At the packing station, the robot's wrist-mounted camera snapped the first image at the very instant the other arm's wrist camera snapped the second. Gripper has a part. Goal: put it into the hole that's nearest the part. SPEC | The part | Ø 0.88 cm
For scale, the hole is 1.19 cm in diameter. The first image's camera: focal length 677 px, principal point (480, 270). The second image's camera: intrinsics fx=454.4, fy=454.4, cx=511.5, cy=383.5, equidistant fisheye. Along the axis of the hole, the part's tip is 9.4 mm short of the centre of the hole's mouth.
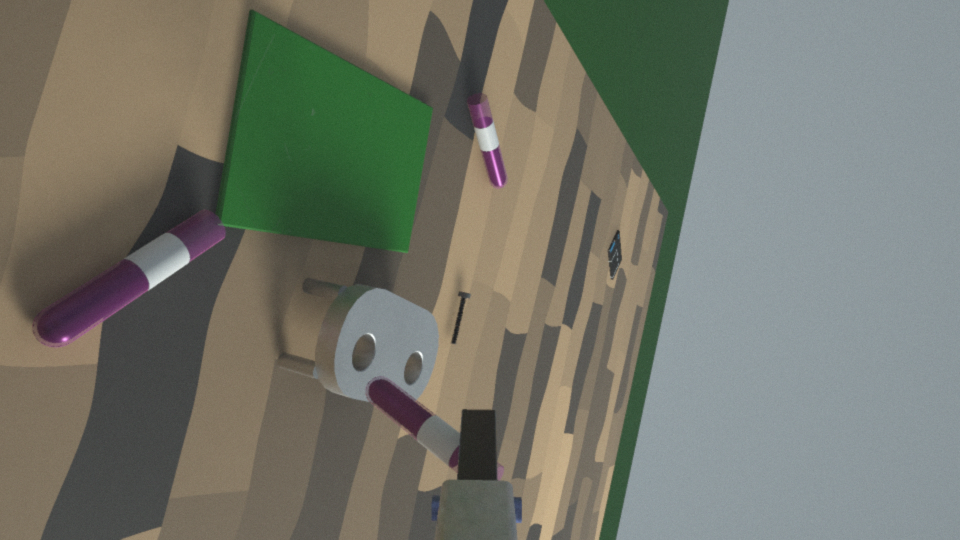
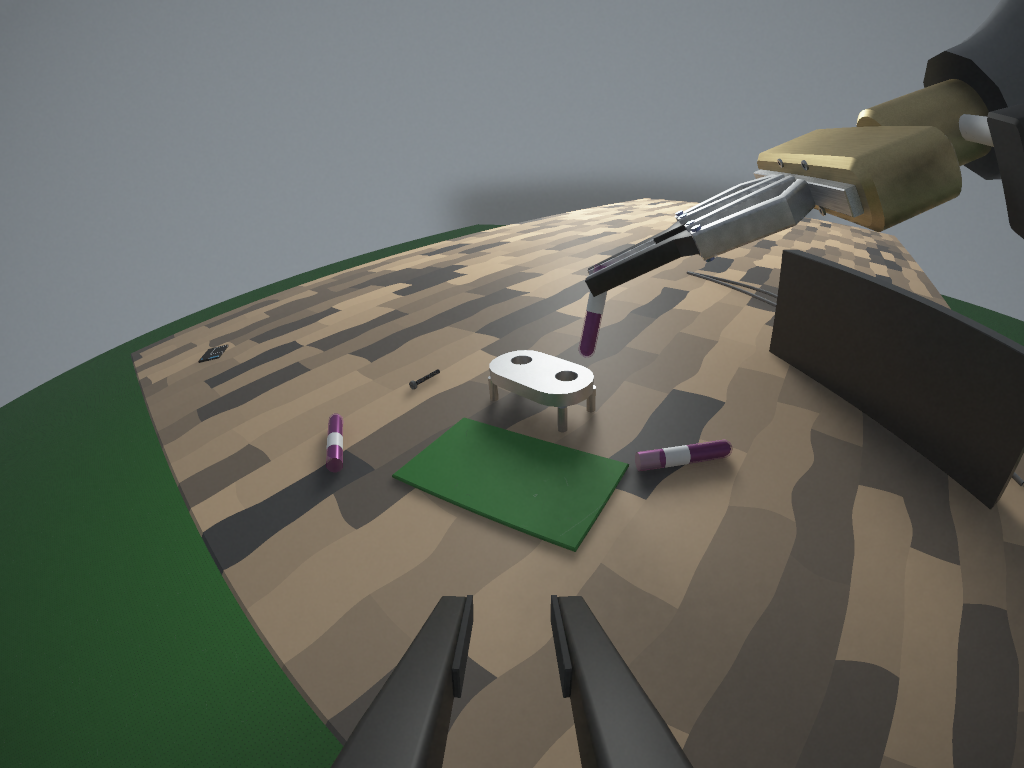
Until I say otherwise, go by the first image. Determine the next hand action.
Tilt the part's tail end 18.1° up in the image, pivoting on its leading end. Shift the part 8.4 mm up in the image and 6.0 mm farther from the camera. Then slide it straight in.
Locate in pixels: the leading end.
(370, 383)
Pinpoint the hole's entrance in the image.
(364, 352)
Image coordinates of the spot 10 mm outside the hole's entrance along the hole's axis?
(390, 359)
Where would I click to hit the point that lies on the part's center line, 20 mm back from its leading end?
(417, 420)
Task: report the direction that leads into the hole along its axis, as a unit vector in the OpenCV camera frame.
[-0.88, -0.17, 0.44]
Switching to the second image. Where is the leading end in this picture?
(585, 357)
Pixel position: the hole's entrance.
(566, 375)
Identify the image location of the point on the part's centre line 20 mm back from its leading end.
(592, 319)
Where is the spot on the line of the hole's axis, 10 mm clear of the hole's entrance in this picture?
(566, 358)
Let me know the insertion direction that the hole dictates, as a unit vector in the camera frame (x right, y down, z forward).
[0.07, 0.88, 0.47]
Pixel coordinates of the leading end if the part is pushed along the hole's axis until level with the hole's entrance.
(585, 373)
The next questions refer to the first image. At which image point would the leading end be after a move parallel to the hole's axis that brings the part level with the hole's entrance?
(345, 376)
